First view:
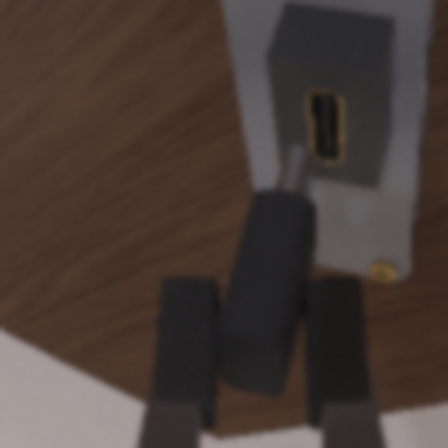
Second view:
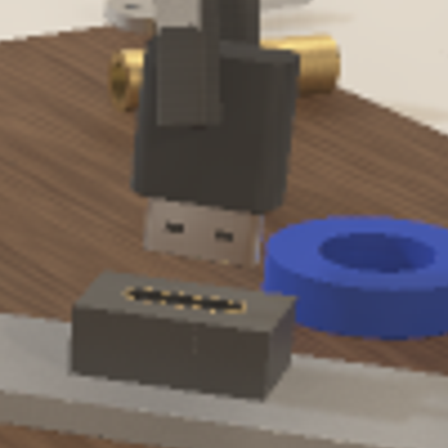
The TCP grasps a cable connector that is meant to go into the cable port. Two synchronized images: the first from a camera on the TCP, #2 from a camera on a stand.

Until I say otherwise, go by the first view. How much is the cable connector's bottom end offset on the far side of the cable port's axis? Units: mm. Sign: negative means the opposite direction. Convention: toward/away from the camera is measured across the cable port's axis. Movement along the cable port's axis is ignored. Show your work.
The first view: tip at [299, 176], cable port at [325, 127]
The second view: tip at [200, 255], cable port at [185, 301]
Let g be the gap along the axis, d the offset away from the first view's camera, and s the offset to the right in the first view
s ≈ -1.9 mm
In the first view it looks 8.9 mm out along the axis: 0.82 g + 0.57 d = 8.9
In the second view it looks 1.8 mm across the axis (right is positive): 0.91 d + 0.43 s = 1.8
Solving: g = 8.9 mm, d = 2.9 mm
Answer: 2.9
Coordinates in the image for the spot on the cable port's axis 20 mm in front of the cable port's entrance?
[295, 230]
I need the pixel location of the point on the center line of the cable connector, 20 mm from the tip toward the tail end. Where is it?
[271, 285]
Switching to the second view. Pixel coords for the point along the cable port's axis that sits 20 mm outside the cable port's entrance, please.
[195, 182]
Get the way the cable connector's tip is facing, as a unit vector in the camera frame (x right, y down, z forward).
[-0.02, 0.90, 0.44]
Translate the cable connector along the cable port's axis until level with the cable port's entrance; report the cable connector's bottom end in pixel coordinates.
[195, 307]
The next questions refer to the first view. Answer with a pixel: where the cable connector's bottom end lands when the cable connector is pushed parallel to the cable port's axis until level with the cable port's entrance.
[312, 133]
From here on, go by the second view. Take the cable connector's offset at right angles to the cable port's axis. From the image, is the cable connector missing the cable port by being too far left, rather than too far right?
No
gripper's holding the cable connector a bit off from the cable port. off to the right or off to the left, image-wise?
to the right
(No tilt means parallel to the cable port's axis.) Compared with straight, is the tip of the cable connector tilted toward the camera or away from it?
The tip is tilted 2° toward the camera.
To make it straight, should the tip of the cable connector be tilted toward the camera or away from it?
The tip should be tilted 2° away from the camera.
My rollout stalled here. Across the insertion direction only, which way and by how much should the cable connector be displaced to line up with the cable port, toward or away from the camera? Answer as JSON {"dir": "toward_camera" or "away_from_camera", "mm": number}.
{"dir": "away_from_camera", "mm": 2.9}
